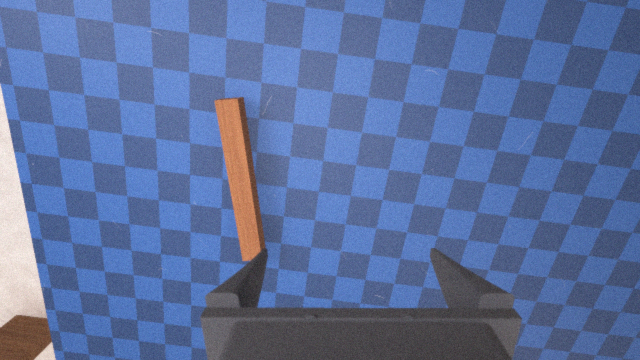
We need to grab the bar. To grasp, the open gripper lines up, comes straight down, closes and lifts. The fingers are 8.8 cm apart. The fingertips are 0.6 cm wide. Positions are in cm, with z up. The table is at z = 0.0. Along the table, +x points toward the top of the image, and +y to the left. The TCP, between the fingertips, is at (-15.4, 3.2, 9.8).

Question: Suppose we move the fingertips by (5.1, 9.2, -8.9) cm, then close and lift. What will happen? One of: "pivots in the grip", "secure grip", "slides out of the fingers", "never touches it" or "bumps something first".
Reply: secure grip

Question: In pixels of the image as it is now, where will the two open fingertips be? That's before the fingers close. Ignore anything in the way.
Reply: (165, 129) and (279, 127)

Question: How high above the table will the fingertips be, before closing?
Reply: 0.9 cm
